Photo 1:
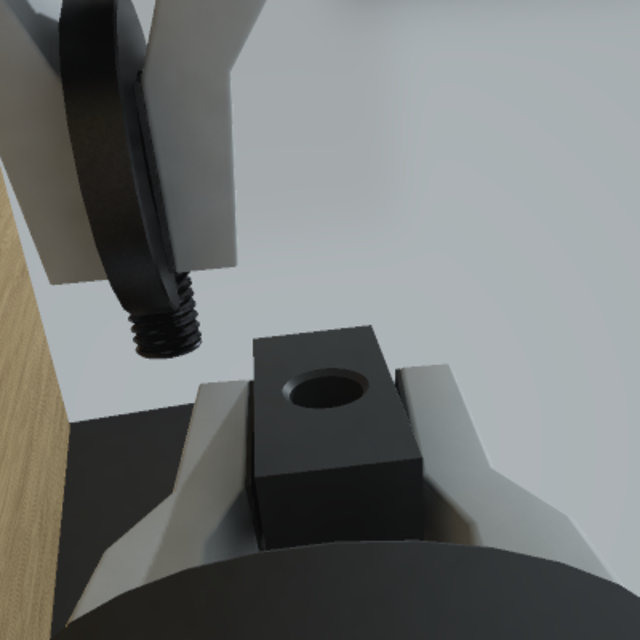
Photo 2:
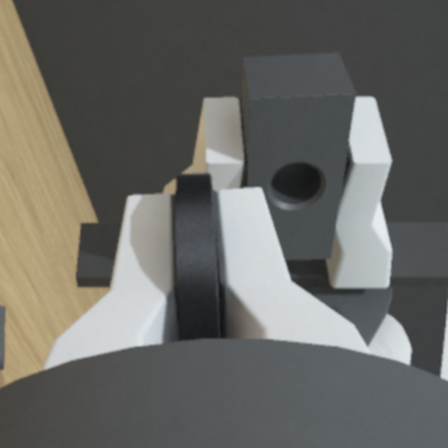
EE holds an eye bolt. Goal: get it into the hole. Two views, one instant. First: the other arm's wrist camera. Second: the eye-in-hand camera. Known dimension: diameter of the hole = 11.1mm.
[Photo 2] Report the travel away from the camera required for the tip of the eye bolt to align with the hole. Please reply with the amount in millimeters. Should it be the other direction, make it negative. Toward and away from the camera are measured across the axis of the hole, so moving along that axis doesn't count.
5.6

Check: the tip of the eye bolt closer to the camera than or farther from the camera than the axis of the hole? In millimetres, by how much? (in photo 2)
5.6 mm closer

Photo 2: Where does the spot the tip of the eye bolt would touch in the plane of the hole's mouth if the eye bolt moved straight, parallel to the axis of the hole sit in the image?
(196, 180)

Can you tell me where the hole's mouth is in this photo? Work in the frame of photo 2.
(296, 186)

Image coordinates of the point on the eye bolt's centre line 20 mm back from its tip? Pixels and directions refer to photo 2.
(198, 262)

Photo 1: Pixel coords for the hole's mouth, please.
(325, 387)

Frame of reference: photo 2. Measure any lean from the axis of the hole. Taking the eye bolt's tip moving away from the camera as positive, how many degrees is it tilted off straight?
3°

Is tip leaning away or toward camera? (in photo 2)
away

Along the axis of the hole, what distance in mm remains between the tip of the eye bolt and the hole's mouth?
8.0 mm

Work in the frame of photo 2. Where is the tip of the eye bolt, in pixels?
(196, 202)

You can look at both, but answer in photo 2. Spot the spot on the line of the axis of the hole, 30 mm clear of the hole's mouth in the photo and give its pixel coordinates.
(318, 280)

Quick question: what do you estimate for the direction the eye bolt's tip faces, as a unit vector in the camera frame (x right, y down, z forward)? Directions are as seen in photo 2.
[0.01, -0.63, 0.78]

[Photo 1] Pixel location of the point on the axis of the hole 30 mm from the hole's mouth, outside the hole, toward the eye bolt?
(306, 177)

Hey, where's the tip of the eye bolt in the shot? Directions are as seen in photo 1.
(169, 347)

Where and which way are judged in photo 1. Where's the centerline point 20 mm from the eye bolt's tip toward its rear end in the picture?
(141, 206)

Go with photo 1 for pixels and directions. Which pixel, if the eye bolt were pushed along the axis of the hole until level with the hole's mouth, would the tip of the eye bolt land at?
(180, 396)

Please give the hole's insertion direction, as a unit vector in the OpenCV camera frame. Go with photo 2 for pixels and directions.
[0.01, -0.67, 0.74]
